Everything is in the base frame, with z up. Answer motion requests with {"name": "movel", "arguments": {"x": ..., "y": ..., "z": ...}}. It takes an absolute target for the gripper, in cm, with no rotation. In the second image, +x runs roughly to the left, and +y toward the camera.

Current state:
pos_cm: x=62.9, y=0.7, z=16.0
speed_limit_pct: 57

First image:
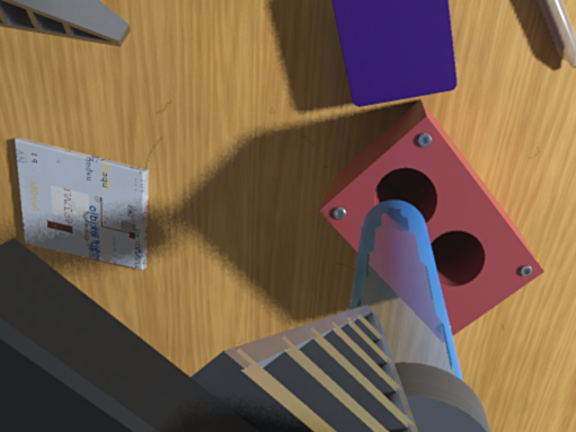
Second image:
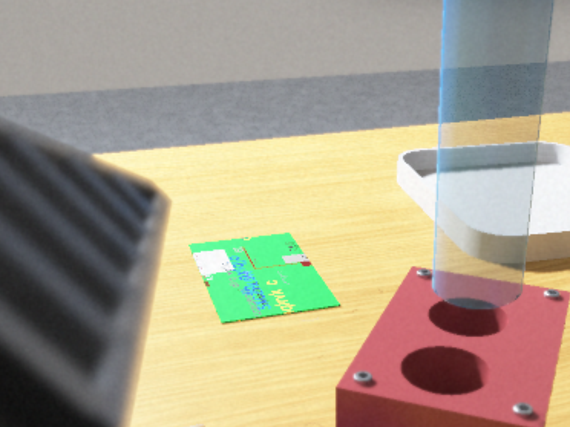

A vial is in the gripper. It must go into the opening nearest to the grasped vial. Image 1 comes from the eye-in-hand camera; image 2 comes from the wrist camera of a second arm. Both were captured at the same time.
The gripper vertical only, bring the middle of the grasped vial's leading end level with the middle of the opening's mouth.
{"name": "movel", "arguments": {"x": 62.9, "y": 0.7, "z": 13.6}}
